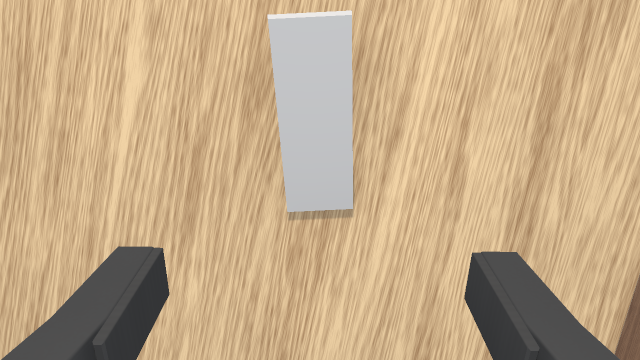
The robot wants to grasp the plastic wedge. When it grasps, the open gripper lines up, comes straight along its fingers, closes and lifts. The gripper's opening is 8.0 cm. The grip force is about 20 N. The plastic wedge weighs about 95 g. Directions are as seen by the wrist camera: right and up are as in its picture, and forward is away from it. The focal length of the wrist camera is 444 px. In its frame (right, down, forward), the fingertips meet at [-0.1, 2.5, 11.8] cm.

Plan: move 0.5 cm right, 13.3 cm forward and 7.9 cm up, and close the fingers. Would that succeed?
Yes

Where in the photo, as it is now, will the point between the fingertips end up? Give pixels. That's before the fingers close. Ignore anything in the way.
[328, 83]

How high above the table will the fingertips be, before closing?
0.8 cm

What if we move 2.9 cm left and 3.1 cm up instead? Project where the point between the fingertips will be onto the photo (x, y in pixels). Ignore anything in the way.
[210, 154]

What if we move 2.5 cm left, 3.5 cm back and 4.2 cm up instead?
[183, 88]

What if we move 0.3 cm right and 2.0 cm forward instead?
[327, 259]

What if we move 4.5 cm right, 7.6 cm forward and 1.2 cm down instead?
[420, 264]

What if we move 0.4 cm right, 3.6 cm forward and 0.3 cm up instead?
[330, 243]

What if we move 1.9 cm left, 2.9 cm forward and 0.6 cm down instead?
[261, 271]

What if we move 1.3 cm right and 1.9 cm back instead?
[374, 290]
